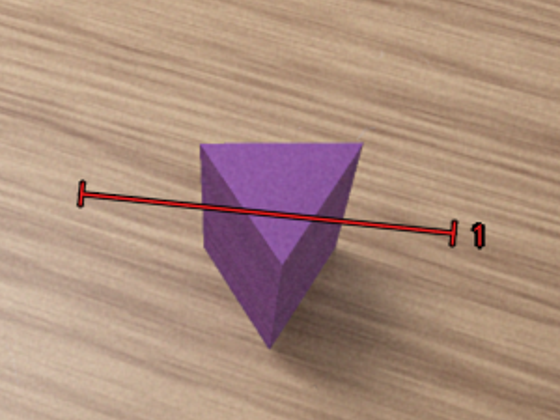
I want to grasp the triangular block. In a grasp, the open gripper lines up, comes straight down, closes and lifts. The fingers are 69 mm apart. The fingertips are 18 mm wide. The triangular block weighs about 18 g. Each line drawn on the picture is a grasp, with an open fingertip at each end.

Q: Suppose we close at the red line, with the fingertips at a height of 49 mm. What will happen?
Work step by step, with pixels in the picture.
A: Open fingertips: (81, 194) and (453, 233)
Way in: clear.
Between the pads: nothing. They close 7 mm short of it.
Answer: The fingers miss it, and close on air.
